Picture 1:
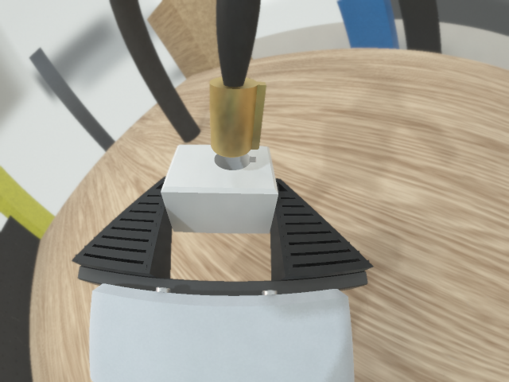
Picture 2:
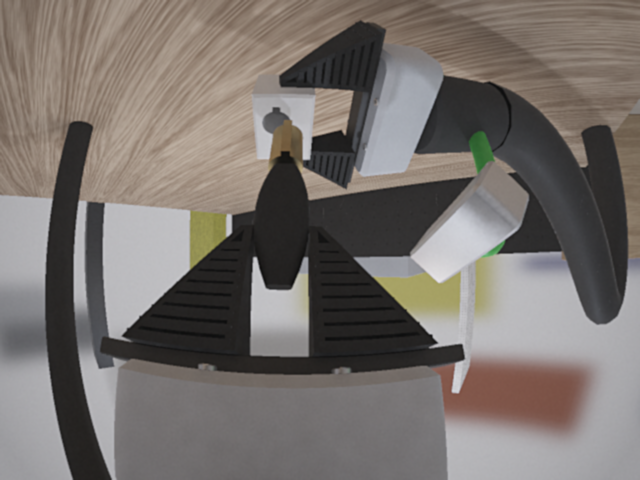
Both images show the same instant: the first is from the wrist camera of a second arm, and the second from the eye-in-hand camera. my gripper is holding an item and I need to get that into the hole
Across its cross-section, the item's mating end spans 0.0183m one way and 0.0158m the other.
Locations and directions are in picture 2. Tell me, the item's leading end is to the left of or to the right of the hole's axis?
Right
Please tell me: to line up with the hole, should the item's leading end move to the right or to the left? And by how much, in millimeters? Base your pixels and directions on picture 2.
7 mm left
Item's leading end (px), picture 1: (231, 146)
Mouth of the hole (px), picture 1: (232, 158)
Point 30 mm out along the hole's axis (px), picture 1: (234, 93)
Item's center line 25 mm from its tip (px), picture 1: (233, 82)
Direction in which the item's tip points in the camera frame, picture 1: [-0.08, 0.72, 0.69]
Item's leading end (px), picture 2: (288, 135)
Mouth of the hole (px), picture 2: (276, 123)
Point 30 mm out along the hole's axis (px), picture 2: (271, 158)
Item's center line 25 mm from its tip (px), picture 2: (285, 168)
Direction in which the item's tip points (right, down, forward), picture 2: [-0.03, -0.85, 0.53]
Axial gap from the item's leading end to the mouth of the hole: 11 mm
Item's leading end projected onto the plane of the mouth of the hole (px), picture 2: (289, 124)
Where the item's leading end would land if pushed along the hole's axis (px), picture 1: (231, 168)
